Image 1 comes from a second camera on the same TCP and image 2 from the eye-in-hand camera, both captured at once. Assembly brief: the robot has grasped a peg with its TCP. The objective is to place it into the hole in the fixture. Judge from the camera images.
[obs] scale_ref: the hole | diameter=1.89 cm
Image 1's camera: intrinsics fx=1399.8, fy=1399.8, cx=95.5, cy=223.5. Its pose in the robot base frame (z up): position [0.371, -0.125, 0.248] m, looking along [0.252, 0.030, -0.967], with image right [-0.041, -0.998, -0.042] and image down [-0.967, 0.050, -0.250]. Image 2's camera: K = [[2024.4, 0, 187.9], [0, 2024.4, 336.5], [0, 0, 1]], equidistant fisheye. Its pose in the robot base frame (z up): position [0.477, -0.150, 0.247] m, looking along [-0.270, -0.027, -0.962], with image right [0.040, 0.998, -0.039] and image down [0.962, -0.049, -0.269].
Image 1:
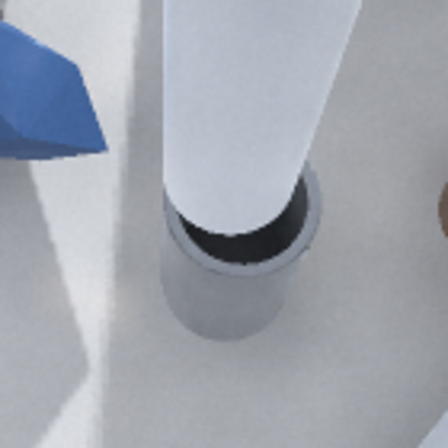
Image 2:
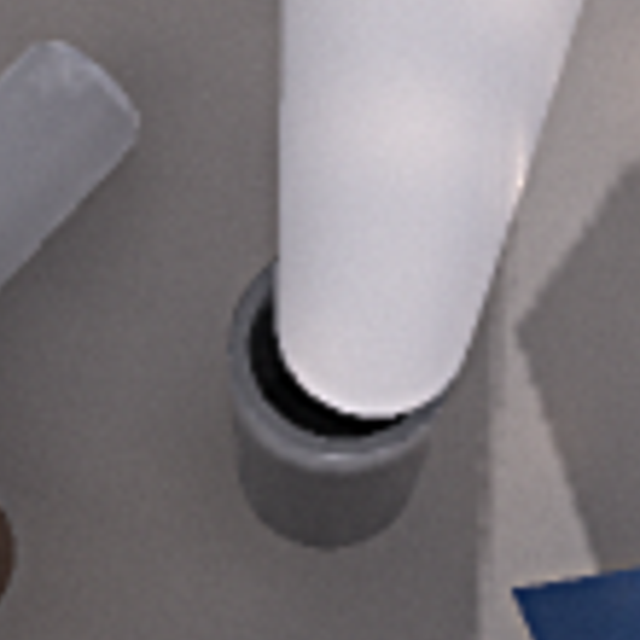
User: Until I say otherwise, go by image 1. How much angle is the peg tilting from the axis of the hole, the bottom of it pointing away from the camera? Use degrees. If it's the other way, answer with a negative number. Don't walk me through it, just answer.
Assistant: 1

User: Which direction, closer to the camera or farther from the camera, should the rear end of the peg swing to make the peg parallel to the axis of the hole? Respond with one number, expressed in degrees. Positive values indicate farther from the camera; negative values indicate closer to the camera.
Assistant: 1
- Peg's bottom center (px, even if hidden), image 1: [228, 173]
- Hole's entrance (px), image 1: [242, 200]
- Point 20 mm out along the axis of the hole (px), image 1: [251, 160]
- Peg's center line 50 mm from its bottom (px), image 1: [252, 42]
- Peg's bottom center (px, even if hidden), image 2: [372, 328]
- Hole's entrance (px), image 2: [342, 346]
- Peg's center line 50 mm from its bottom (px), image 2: [408, 123]
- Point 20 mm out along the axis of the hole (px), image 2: [350, 288]
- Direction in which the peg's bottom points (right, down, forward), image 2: [0.04, 0.29, 0.96]
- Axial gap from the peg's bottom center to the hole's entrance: 10.4 mm
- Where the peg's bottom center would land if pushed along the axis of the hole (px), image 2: [367, 357]
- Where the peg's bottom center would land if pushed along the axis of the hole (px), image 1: [225, 194]
